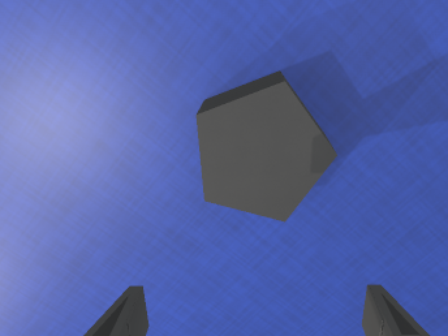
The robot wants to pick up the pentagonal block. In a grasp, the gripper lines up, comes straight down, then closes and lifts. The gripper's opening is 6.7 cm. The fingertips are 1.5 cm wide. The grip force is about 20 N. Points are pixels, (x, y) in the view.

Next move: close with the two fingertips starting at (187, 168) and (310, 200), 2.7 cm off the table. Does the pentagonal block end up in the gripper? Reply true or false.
true
